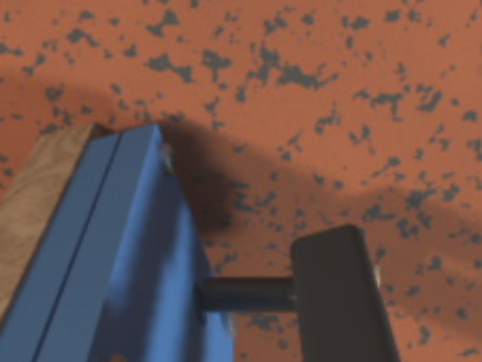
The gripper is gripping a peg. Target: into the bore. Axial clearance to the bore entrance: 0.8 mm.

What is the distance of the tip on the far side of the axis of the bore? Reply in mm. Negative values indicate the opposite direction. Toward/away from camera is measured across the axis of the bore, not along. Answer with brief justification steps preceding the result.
Tip at [204, 294], bore at [199, 305]
Gap along the axis ≈ 0.8 mm
Pushed straight in, it lands at [200, 295]
Its miss has a component of 3.2 px further from the camera
Scale that way ≈ 1.32 px/mm
Offset = 3.2 / 1.32 = 2.4 mm
So: +2.4

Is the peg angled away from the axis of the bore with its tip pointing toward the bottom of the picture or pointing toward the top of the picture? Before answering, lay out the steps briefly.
Tip at [204, 294]
10 mm back along its center line: [258, 294]
If it were straight, that would be at [257, 281]
The difference has a component of 12.8 px toward the bottom of the picture
At about 5.7 px/mm, that's 12.8 / 5.7 = 2.2 mm
Its back end leans asin(2.2 / 10) = 13° that way, so its tip points toward the top of the picture
So: Up

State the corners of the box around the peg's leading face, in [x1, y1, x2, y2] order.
[200, 279, 208, 310]

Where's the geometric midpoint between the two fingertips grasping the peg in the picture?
[340, 283]

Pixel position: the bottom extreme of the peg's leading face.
[204, 310]

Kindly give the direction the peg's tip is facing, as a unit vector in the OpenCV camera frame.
[-0.98, 0.05, 0.18]

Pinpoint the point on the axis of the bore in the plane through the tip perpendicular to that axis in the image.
[203, 304]
